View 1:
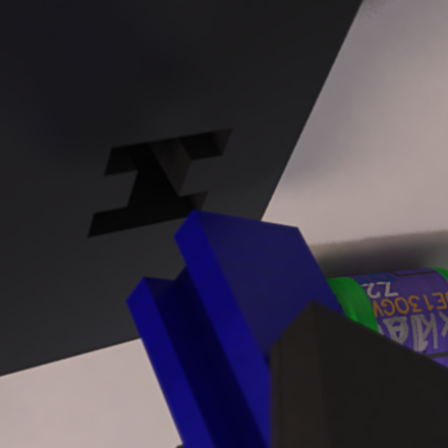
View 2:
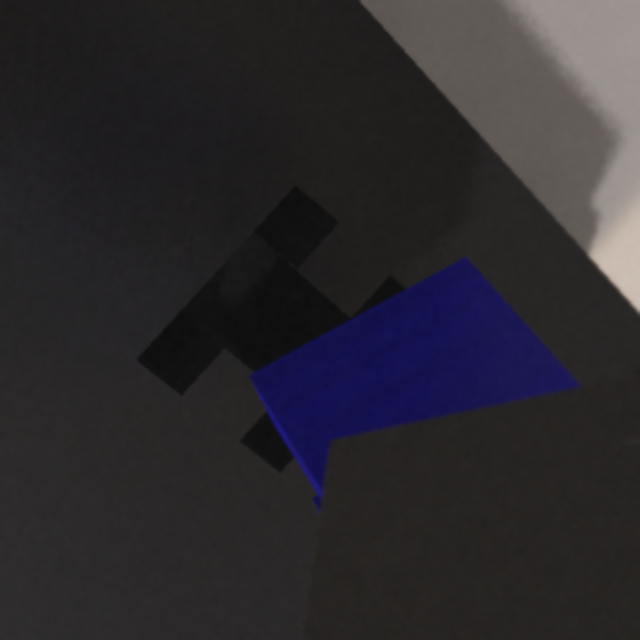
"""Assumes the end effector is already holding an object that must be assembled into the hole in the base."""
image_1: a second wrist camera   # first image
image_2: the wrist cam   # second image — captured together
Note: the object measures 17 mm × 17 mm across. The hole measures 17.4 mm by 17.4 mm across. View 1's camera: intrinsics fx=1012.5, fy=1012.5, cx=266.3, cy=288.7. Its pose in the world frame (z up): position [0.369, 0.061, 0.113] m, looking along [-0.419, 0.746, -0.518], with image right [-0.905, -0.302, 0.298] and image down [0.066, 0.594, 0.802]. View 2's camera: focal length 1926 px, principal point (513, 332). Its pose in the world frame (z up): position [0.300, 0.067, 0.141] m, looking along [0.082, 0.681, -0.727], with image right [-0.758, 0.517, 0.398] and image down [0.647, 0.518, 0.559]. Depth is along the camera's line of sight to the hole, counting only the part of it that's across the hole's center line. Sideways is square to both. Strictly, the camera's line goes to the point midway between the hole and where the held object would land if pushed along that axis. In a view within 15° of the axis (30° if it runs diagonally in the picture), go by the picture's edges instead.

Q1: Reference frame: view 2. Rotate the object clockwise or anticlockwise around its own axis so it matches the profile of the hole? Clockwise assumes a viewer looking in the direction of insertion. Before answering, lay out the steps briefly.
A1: Across its leading end, its midline runs from (293, 462) to (501, 346)
Matched to the hole, that would run from (312, 485) to (485, 321)
So it's rolled about 18° clockwise
=> anticlockwise
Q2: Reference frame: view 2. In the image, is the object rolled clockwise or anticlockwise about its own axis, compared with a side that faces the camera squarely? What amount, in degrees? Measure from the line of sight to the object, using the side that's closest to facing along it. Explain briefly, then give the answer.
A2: Across its leading end, its midline runs from (293, 462) to (501, 346)
Square to the camera, that would run from (301, 474) to (494, 332)
So it's rolled about 9° clockwise
=> 9 degrees clockwise
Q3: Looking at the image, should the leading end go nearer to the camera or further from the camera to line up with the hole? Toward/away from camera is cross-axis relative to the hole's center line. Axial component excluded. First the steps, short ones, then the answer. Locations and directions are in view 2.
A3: View 2: leading end at (398, 403), hole at (288, 333)
View 1: leading end at (212, 263), hole at (159, 183)
Let g be the gap along the axis, d the offset away from view 2's camera, and s the offset downward in view 2
s ≈ -1.7 mm
In view 2 it looks 9.1 mm out along the axis: 0.62 g + 0.79 d + 0.01 s = 9.1
In view 1 it looks 12.1 mm out along the axis: 0.83 g + 0.46 d - 0.3 s = 12.1
Solving: g = 13.4 mm, d = 1.0 mm
=> nearer
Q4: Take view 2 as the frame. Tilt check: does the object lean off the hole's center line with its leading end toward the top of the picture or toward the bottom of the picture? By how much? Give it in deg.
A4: 7 degrees up
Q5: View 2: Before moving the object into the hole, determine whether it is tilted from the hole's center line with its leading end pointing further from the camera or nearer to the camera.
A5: further
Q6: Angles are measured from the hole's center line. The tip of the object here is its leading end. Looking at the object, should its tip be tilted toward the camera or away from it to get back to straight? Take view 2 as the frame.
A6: toward
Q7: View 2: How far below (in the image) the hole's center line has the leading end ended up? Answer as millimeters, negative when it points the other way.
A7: -1.7
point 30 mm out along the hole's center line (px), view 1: (264, 367)
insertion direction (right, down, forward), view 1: [-0.47, -0.77, 0.43]
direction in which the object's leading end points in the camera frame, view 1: [-0.38, -0.76, 0.53]
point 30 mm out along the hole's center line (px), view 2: (499, 531)
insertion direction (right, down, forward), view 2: [-0.54, -0.42, 0.73]
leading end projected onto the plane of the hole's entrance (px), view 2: (312, 324)
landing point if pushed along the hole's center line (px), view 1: (168, 187)
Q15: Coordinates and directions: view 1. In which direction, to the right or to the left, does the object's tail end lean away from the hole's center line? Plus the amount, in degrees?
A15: 4 degrees left
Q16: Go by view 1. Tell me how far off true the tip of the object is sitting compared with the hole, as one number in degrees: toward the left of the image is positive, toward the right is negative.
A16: -4°
